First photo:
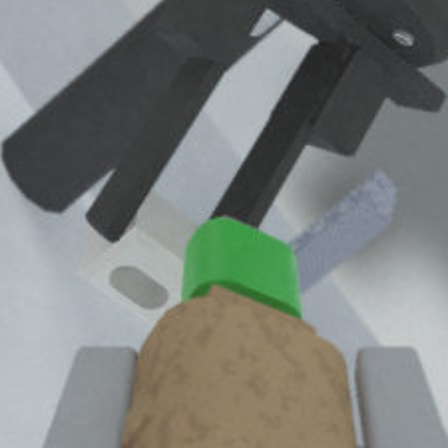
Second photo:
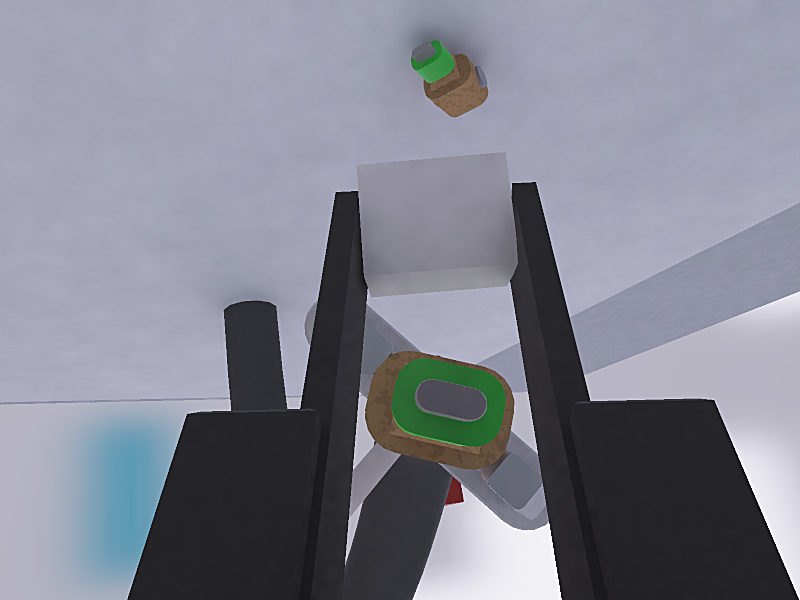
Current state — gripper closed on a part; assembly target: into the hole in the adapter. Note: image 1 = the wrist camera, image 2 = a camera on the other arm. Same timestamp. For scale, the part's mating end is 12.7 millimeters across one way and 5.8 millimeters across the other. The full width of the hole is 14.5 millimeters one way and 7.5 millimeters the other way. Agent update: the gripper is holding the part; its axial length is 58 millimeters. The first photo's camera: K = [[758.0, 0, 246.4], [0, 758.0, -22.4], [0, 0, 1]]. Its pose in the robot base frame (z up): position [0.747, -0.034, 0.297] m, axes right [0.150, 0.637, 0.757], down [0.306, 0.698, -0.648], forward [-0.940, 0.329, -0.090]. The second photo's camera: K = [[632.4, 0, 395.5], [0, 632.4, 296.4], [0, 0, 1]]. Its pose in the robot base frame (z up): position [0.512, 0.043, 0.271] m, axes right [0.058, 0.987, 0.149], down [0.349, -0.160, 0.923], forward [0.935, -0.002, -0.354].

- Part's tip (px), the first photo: (239, 233)
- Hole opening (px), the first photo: (139, 287)
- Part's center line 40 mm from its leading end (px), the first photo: (243, 418)
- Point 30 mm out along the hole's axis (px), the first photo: (124, 419)
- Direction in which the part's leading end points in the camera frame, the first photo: [-0.02, -0.37, 0.93]
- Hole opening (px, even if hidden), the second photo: (429, 237)
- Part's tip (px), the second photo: (451, 399)
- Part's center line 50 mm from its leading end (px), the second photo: (434, 412)
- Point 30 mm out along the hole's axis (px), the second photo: (427, 279)
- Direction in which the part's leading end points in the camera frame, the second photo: [0.00, -0.23, -0.97]
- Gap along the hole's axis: 0.0055 m
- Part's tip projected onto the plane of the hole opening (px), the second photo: (453, 397)
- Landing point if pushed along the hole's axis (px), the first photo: (238, 215)

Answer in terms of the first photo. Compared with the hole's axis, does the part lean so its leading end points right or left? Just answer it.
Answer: Right

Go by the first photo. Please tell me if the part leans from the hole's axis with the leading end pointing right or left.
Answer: Right

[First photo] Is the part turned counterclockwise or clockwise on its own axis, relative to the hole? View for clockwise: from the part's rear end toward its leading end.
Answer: Counterclockwise

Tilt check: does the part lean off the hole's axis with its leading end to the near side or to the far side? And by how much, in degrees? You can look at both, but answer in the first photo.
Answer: Far side, 1°

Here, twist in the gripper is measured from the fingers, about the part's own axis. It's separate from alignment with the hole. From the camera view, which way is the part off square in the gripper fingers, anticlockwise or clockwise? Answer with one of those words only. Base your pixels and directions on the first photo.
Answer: clockwise

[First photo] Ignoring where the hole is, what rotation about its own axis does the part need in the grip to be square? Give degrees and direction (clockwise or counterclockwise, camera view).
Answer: 29° counterclockwise

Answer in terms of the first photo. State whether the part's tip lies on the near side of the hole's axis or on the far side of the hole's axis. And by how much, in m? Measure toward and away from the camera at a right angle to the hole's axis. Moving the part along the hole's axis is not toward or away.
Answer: Near side, 0.0196 m

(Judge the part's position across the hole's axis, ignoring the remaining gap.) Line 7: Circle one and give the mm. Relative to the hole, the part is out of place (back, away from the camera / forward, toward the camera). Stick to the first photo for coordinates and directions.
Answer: Forward, toward the camera, 19.6 mm

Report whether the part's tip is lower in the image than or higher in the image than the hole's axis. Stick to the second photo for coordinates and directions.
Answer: Lower

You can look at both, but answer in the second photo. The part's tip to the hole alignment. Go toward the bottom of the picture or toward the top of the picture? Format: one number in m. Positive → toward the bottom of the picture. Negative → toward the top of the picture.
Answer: -0.0279
